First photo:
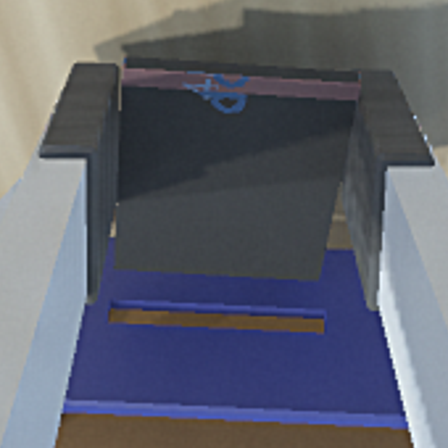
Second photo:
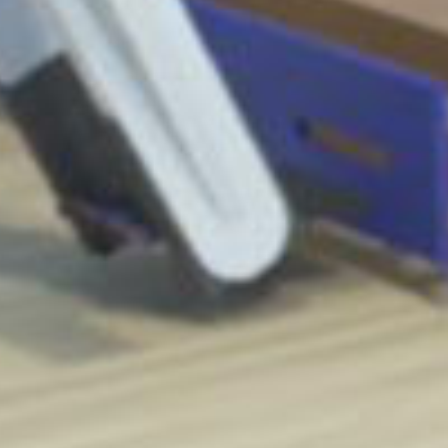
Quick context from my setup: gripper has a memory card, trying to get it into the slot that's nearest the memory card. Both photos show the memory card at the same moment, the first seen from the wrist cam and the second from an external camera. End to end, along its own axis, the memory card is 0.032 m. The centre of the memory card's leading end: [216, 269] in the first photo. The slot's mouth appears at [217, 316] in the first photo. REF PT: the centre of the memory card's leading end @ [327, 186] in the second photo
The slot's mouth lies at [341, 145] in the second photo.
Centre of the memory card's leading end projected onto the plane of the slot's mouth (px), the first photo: [216, 280]
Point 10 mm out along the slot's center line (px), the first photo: [220, 262]
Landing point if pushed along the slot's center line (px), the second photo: [343, 184]
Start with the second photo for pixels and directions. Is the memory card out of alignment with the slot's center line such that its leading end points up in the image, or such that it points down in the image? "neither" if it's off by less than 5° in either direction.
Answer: neither
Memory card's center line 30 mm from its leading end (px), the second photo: [106, 221]
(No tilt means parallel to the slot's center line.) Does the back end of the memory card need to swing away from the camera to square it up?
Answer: No
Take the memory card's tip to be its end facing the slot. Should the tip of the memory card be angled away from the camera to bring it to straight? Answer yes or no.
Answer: yes
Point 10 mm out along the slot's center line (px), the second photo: [270, 156]
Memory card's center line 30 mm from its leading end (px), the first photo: [240, 84]
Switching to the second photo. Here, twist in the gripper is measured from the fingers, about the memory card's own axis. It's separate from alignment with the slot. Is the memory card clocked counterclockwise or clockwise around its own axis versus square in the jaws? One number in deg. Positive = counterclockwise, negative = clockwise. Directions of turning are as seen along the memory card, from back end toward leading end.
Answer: 0
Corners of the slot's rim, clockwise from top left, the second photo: [295, 116], [387, 150], [388, 175], [296, 140]
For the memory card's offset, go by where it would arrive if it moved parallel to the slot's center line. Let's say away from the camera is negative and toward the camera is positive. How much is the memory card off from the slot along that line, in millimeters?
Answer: -0.9 mm
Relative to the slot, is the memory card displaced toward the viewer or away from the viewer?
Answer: Away from the viewer
